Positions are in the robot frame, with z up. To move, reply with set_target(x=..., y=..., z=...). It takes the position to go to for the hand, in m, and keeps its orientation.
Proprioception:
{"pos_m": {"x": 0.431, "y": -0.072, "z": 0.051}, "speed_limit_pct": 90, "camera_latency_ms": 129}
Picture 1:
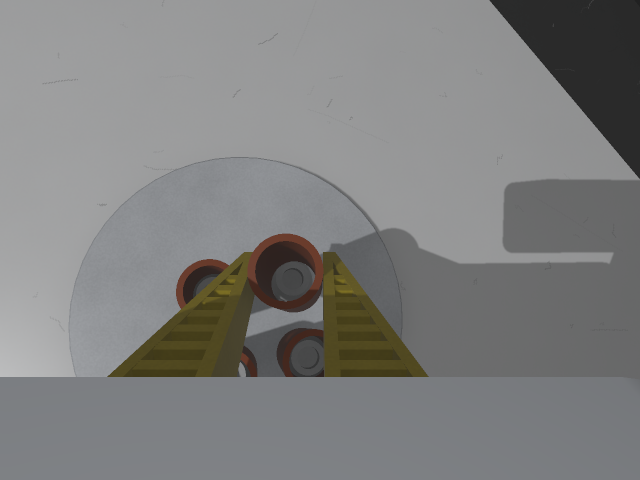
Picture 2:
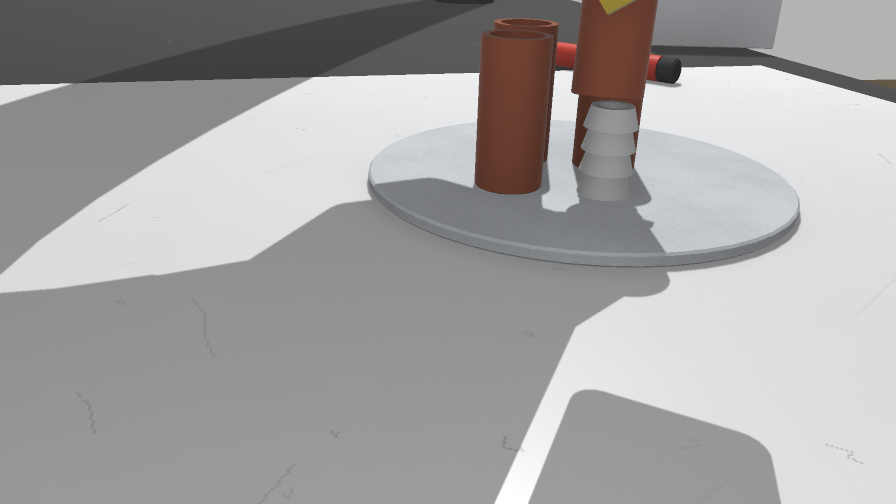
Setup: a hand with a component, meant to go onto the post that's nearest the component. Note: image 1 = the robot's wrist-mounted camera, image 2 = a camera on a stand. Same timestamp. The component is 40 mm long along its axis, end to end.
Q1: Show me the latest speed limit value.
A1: 90%
